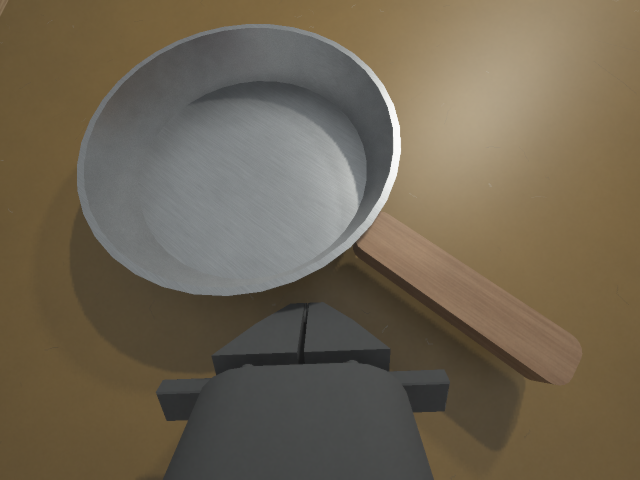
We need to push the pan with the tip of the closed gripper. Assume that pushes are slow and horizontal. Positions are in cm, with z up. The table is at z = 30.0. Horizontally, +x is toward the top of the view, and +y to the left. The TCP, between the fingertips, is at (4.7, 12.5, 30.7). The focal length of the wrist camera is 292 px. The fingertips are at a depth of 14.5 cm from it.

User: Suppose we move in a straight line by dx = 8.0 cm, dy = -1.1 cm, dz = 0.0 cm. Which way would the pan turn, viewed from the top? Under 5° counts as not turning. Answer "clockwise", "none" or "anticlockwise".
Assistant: anticlockwise

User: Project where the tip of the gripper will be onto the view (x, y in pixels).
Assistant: (328, 174)

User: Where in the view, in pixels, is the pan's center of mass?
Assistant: (258, 167)

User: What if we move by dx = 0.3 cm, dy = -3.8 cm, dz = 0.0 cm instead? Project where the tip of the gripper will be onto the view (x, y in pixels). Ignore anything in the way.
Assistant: (384, 308)
